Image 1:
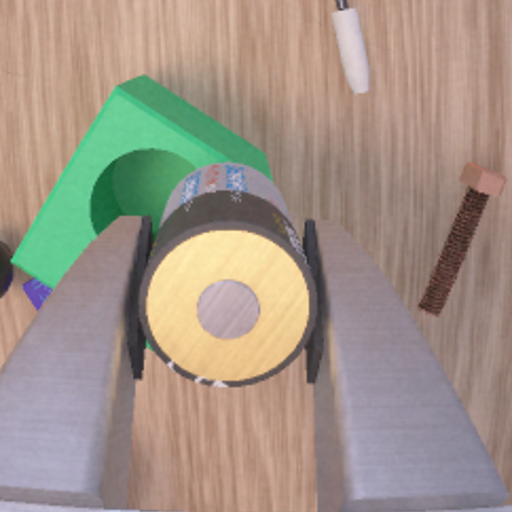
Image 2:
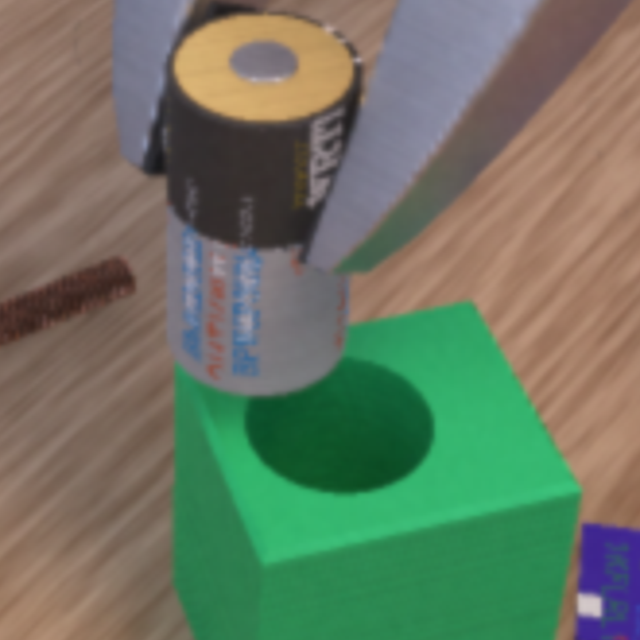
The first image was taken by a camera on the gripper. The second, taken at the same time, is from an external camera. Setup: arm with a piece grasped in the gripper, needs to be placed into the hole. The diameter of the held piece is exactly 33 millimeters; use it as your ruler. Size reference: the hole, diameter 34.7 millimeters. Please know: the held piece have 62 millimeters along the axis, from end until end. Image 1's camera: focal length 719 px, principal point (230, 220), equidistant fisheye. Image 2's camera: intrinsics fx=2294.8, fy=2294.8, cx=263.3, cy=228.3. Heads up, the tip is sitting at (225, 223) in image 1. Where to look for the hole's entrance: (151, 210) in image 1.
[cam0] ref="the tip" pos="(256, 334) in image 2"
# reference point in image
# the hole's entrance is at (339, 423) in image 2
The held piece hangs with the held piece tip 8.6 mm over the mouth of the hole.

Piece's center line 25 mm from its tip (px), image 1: (226, 251)
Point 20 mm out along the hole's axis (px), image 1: (142, 229)
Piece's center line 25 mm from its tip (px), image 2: (259, 230)
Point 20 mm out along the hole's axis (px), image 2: (345, 343)
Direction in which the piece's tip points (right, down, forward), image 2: [-0.02, 0.76, 0.65]
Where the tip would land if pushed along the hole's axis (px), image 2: (255, 367)
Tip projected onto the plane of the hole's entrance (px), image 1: (226, 215)
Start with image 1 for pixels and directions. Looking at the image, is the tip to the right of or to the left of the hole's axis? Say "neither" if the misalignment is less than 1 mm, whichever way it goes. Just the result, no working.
Right
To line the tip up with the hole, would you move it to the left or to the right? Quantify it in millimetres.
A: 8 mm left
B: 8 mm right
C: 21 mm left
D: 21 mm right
C
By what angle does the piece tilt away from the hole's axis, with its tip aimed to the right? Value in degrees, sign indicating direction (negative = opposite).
-0.9
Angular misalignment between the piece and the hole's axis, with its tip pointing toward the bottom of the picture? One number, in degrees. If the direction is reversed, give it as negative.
0.0
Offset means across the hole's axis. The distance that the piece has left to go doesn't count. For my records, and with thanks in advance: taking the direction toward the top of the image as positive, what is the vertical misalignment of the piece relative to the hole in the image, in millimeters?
-1 mm
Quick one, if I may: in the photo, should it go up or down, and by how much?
Up, 1 mm
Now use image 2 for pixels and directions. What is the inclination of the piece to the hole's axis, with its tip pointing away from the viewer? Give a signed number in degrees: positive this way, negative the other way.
-0.5
